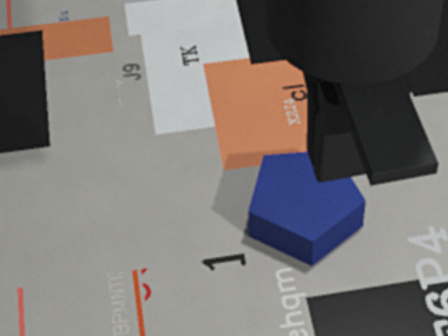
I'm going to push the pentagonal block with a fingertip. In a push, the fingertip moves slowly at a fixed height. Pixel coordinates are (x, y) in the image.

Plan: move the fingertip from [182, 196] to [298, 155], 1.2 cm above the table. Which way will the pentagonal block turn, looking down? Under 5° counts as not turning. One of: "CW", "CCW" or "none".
CW
